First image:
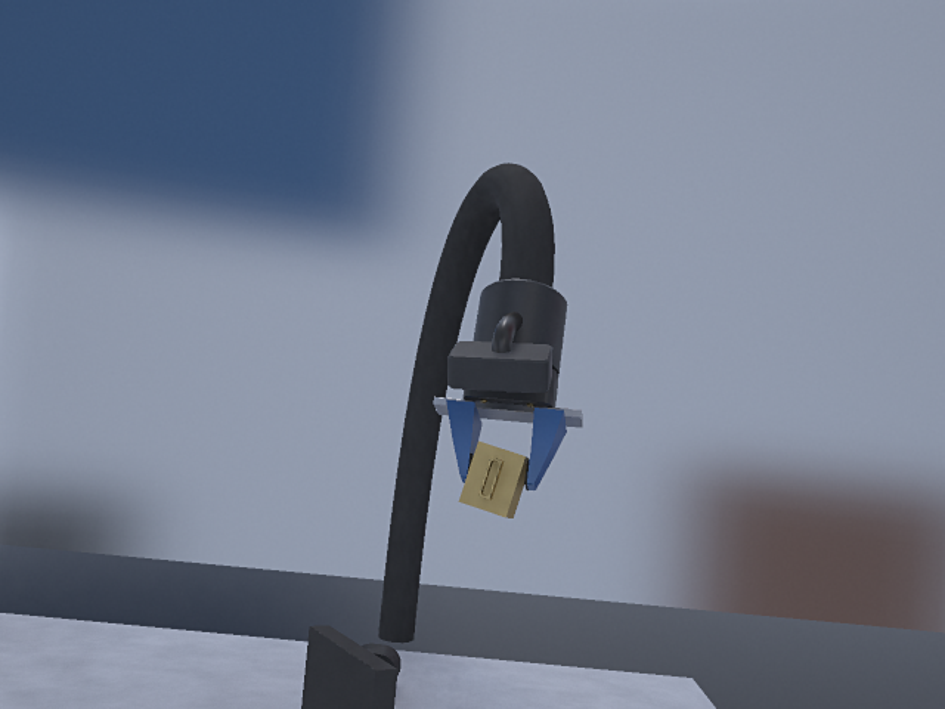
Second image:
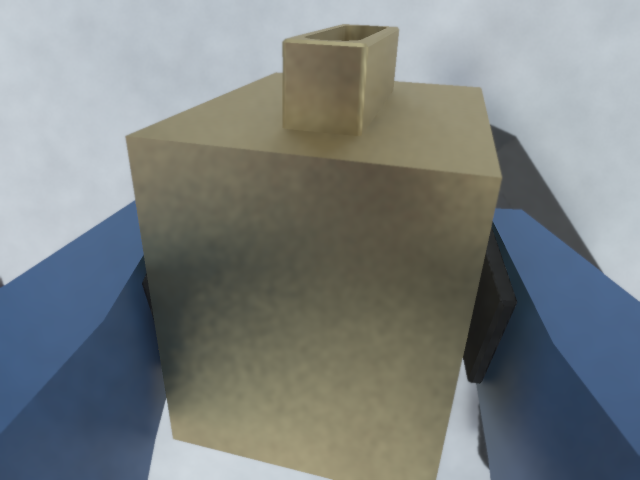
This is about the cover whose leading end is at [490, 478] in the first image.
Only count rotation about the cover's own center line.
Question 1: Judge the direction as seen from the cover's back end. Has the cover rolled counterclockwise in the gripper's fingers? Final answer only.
yes
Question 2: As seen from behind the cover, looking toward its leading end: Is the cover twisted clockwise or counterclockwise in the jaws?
counterclockwise
